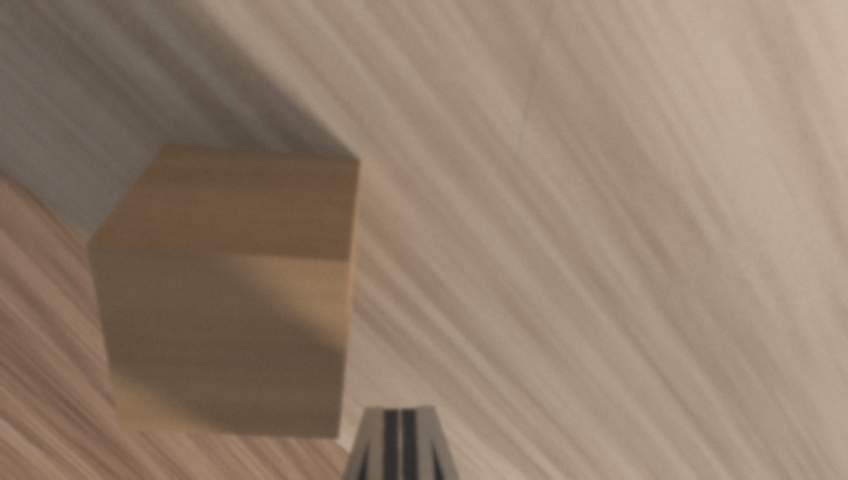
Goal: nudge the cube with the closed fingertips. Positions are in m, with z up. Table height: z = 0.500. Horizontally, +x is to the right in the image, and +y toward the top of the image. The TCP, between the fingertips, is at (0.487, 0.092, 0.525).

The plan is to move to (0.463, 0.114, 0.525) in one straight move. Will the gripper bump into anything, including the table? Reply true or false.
true

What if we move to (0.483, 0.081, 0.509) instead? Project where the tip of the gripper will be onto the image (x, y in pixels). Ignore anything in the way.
(382, 415)

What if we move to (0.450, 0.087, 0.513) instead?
(200, 411)
